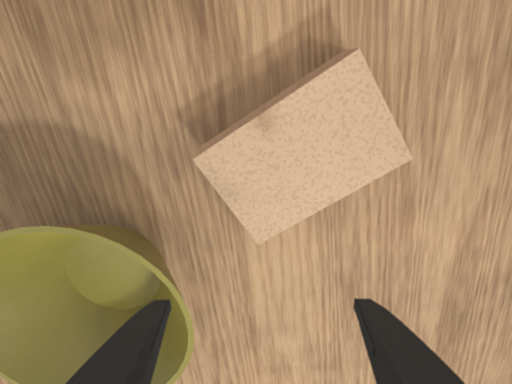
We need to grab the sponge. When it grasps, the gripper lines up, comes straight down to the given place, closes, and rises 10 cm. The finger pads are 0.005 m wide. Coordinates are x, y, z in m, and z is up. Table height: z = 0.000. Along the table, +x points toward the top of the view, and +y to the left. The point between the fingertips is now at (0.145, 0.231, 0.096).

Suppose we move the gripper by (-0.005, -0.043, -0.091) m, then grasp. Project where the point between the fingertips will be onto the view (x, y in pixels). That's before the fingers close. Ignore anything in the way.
(326, 209)

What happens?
A finger hits the sponge on the way in.
